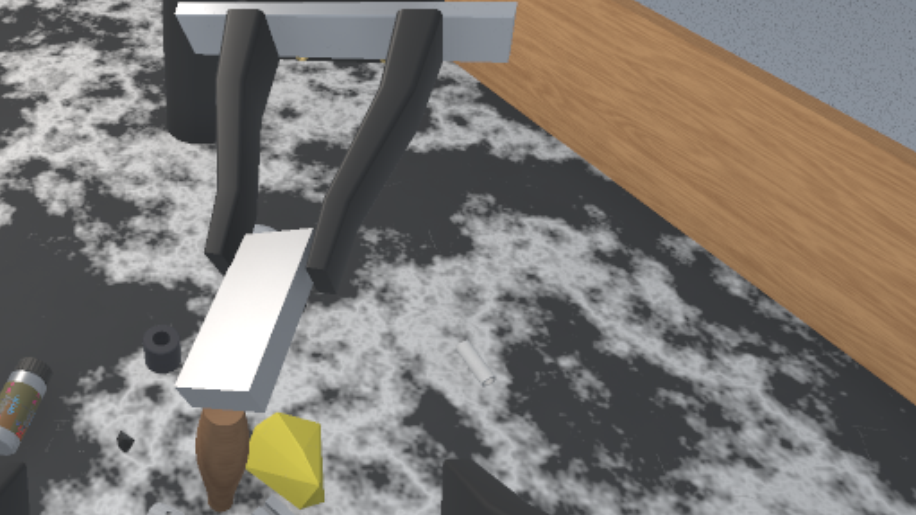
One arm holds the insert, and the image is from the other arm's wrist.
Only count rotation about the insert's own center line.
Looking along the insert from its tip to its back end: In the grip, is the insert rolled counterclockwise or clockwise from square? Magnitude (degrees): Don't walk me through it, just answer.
counterclockwise, 17°
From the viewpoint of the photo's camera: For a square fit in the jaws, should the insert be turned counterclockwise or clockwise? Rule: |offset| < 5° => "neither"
clockwise
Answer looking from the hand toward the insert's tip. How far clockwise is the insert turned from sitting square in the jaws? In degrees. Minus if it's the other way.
17
